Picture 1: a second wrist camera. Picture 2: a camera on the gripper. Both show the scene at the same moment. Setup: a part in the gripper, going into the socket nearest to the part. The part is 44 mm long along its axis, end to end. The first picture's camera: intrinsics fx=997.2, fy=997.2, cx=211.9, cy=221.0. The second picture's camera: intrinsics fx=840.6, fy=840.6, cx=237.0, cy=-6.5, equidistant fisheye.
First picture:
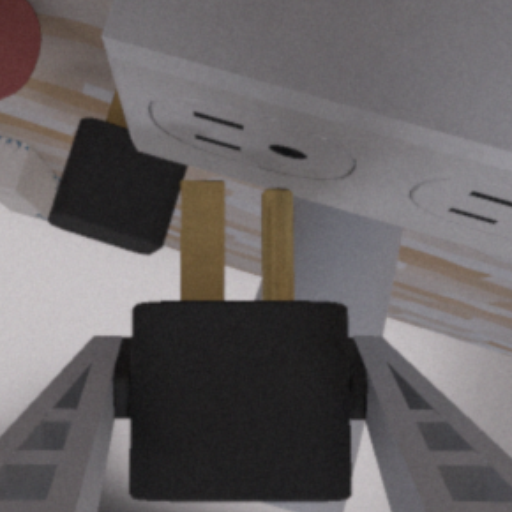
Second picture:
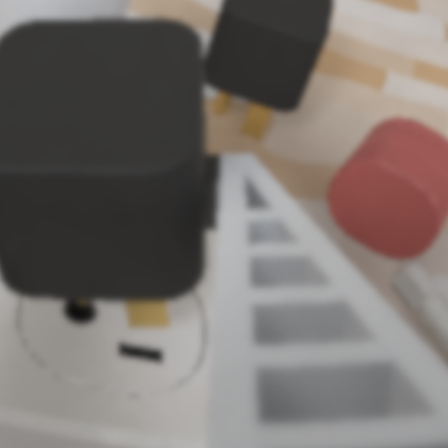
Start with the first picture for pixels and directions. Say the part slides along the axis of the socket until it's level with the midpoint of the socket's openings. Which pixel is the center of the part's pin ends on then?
(252, 140)
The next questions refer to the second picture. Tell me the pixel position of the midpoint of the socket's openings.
(113, 317)
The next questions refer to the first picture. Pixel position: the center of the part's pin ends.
(237, 190)
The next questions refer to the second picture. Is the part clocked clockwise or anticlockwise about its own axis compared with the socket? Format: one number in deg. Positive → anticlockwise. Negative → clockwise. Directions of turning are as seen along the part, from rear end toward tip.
0
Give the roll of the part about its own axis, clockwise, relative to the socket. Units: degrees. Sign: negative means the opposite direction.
0
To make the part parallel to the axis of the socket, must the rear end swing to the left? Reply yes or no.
no
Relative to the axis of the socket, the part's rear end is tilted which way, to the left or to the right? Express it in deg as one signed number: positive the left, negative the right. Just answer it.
16
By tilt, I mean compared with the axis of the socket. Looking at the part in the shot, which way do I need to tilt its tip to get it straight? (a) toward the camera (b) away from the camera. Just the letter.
a
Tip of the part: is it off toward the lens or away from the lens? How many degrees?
Away from the lens, 3°
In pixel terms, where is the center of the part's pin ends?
(120, 293)
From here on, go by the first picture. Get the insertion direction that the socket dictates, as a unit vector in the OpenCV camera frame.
[0.28, -0.94, 0.17]
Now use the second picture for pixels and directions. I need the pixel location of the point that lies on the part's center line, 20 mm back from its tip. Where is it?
(106, 210)
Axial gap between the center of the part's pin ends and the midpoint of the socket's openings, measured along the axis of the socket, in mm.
8.0 mm
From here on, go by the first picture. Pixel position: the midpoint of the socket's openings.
(250, 141)
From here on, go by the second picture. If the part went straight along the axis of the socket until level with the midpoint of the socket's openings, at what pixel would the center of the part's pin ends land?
(111, 320)
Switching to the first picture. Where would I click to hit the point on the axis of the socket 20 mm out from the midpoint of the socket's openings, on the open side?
(213, 267)
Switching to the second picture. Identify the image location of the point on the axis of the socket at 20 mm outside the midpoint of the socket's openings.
(136, 244)
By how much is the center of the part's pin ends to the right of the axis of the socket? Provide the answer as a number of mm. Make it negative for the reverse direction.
-0.2
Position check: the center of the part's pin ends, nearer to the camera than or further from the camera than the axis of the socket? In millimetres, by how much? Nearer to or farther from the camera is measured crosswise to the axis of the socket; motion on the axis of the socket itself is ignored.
nearer, 0.8 mm
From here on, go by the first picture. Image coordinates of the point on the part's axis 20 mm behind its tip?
(238, 324)
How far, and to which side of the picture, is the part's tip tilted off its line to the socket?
16° to the left
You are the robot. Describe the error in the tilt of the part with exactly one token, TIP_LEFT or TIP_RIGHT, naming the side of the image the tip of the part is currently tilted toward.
TIP_LEFT
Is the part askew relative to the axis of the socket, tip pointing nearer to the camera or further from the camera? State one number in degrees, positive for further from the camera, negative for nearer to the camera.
2
